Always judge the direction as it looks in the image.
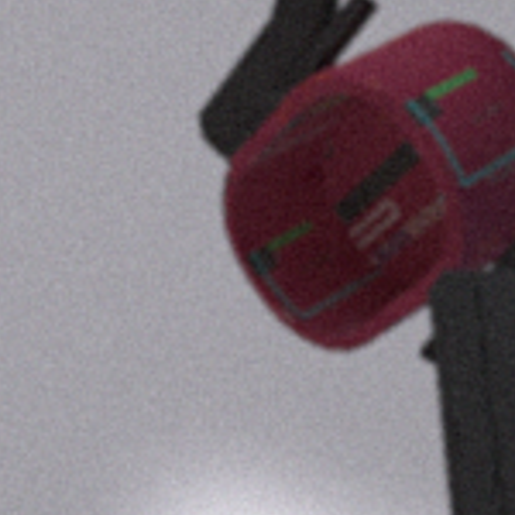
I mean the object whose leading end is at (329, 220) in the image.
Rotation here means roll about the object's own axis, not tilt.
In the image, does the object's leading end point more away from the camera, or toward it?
toward
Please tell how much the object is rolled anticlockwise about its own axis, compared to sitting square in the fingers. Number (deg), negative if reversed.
-17
